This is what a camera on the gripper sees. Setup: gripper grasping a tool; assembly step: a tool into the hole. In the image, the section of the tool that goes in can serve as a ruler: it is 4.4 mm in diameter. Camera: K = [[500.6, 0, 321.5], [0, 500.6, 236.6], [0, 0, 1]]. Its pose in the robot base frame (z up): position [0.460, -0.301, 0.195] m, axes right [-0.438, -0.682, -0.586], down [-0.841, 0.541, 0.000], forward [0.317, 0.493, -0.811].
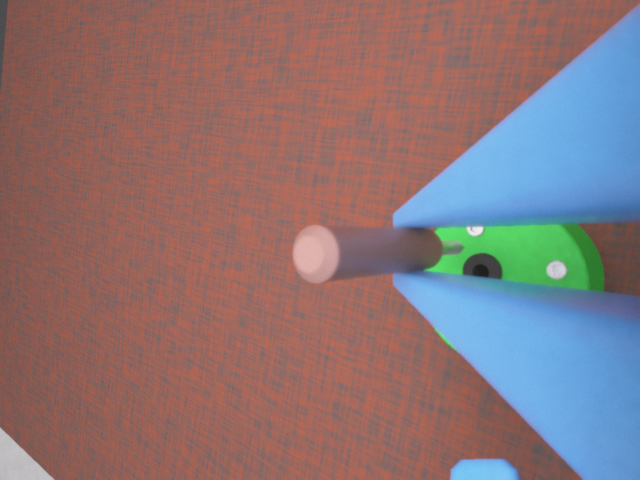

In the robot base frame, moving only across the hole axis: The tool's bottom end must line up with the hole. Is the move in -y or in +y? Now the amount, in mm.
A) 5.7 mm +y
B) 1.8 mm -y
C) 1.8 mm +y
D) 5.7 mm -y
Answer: C
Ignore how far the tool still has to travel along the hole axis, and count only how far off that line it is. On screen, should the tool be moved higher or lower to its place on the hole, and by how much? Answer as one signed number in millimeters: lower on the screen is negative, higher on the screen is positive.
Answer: -8.4 mm
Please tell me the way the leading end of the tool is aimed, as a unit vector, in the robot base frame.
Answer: [0.00, -0.01, -1.00]
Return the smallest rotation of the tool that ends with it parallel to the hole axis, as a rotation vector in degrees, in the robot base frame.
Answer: [0, 0, 0]
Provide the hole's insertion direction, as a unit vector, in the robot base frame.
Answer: [0.00, 0.00, -1.00]
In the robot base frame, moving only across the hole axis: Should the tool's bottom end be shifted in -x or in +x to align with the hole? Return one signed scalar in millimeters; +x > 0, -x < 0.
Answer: -8.5
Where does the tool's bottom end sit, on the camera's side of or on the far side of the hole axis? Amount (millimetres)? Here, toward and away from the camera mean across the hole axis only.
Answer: Far side, 1.9 mm
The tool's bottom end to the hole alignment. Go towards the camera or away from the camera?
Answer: Towards
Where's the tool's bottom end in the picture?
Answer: (463, 247)
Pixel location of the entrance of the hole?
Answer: (480, 272)
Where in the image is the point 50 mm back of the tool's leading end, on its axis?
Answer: (384, 250)
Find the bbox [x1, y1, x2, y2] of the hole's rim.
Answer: [472, 264, 489, 280]
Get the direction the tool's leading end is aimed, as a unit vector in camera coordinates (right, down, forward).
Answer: [0.59, 0.00, 0.81]
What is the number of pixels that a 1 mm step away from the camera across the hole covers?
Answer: 3.1
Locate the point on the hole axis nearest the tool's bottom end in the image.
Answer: (472, 273)
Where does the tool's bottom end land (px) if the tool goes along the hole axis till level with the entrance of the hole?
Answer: (471, 247)
